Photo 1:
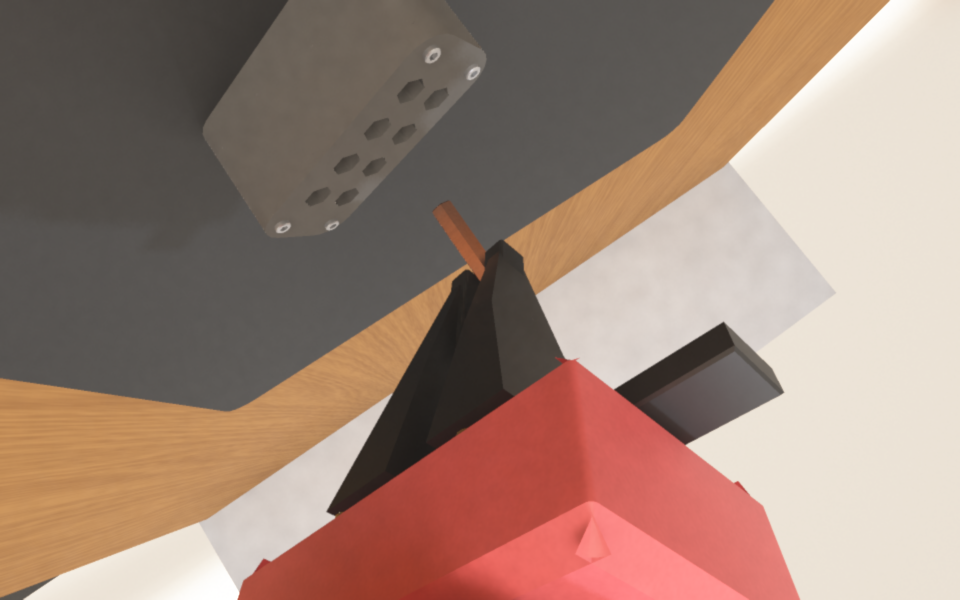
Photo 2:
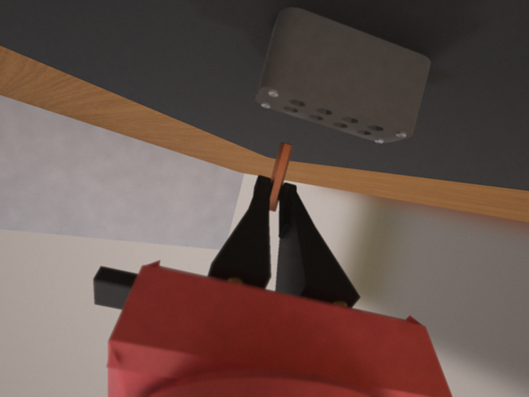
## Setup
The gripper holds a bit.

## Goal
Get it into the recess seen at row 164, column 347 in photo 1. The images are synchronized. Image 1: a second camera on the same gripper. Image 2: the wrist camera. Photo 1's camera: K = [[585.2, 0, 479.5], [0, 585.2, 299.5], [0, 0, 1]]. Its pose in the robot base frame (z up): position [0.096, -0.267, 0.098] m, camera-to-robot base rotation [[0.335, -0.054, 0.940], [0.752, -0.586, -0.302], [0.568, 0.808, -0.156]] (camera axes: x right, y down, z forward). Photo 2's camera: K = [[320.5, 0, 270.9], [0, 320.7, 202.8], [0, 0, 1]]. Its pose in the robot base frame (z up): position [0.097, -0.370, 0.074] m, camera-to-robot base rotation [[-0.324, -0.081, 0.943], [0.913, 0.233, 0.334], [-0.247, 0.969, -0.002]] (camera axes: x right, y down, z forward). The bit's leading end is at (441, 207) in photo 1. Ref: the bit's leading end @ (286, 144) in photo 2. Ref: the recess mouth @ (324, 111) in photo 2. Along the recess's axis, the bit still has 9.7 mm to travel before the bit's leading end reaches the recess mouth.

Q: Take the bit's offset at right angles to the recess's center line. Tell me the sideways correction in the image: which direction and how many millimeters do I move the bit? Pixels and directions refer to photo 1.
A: Left, 14.1 mm
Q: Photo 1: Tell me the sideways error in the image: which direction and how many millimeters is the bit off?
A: Right, 14.1 mm
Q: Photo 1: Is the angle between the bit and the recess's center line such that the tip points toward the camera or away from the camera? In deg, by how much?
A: 0 deg
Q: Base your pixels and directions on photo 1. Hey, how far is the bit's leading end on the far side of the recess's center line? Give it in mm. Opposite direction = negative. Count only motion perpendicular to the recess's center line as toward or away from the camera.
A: +37.7
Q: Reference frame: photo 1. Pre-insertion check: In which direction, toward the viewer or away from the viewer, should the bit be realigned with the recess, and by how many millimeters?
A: Toward the viewer, 37.7 mm
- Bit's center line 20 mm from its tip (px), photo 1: (478, 260)
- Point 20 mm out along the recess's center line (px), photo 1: (392, 229)
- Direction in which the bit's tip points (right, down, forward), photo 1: [-0.56, -0.81, 0.15]
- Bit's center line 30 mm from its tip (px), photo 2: (272, 197)
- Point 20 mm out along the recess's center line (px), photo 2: (312, 157)
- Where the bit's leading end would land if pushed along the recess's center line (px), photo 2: (291, 126)
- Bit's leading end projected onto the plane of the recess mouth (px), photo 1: (423, 182)
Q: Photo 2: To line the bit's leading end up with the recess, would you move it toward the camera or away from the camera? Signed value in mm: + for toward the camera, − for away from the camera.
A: +38.0
